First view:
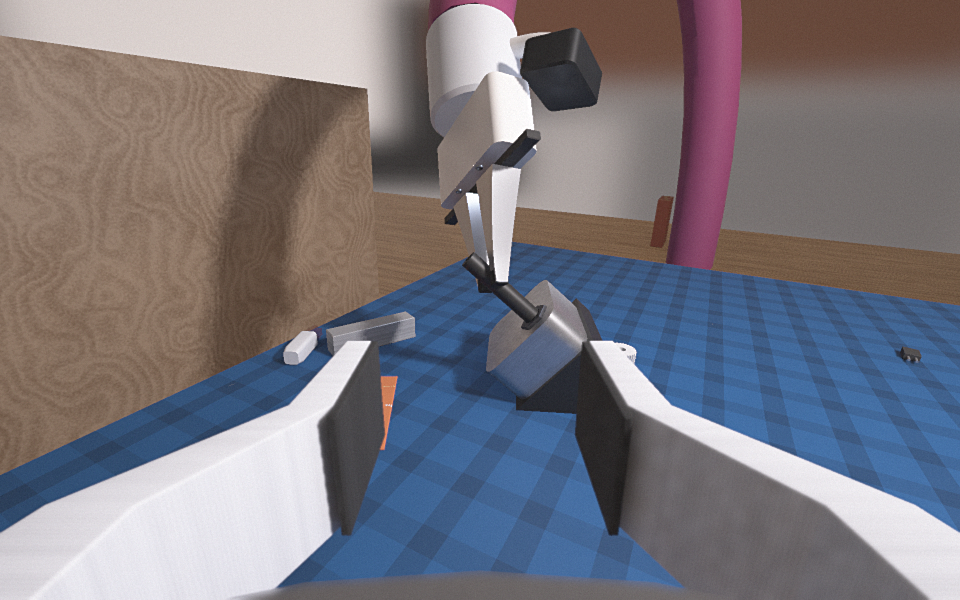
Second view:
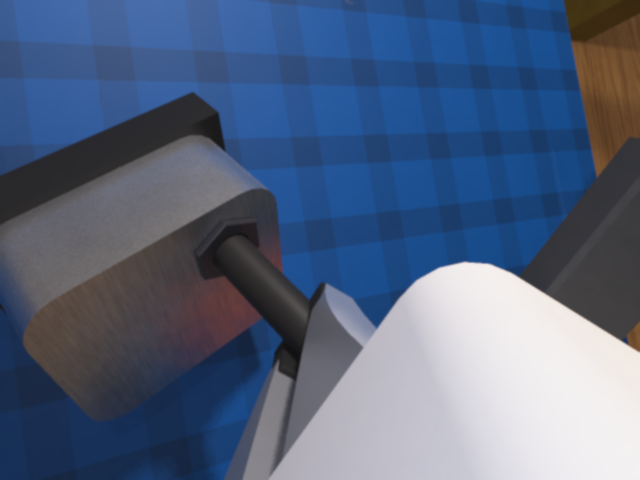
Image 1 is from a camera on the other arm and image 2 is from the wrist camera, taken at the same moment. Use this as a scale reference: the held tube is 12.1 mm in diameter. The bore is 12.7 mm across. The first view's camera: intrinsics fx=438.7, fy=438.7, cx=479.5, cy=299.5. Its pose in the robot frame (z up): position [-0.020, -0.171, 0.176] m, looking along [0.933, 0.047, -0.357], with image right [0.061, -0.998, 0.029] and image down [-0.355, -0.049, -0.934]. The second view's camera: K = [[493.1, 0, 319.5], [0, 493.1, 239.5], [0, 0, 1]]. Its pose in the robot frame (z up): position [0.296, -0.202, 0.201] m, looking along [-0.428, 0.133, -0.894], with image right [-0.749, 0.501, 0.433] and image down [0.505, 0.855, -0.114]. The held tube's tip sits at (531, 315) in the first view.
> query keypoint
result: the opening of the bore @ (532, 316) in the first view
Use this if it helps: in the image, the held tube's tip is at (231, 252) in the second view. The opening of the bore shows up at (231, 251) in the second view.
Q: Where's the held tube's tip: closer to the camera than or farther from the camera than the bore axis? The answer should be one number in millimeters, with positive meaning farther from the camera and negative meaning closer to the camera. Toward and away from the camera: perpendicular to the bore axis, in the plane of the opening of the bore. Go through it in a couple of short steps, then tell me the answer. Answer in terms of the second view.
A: The second view: tip at (231, 252), bore at (231, 251)
The first view: tip at (531, 315), bore at (532, 316)
Let g be the gap along the axis, d the offset away from the second view's camera, and s the offset to the right in the second view
s ≈ -0.3 mm
In the second view it looks 0.2 mm out along the axis: 0.82 g + 0.58 d = 0.2
In the first view it looks 0.1 mm across the axis (down is positive): 1.0 d - 0.08 s = 0.1
Solving: g = 0.2 mm, d = 0.1 mm
Answer: 0.1

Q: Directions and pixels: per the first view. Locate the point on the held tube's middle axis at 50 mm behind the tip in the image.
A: (477, 267)

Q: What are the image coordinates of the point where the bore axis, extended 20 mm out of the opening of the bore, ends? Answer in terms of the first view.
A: (510, 297)

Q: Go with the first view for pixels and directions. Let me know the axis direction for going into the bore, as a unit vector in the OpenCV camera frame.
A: [0.74, 0.64, 0.19]

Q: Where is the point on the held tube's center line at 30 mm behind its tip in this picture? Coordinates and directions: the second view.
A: (296, 319)

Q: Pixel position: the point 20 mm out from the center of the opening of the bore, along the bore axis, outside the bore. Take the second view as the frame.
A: (273, 294)

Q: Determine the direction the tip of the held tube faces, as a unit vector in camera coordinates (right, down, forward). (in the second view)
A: [-0.66, -0.58, 0.48]

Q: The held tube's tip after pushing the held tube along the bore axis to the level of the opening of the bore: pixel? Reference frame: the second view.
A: (230, 251)

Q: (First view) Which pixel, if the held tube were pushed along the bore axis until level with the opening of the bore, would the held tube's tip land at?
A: (532, 316)
